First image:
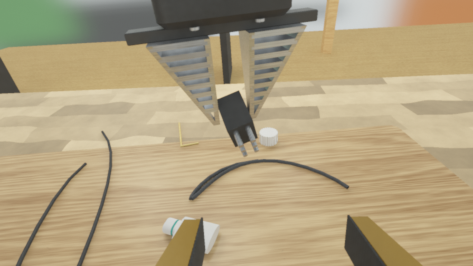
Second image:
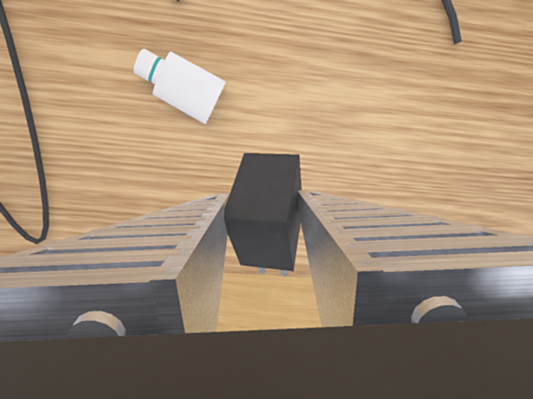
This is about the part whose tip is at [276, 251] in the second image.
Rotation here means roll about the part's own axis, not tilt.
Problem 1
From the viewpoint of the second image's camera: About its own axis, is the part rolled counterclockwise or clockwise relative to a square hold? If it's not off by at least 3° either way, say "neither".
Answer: clockwise

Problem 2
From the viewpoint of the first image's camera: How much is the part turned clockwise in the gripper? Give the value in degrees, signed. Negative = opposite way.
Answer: -13
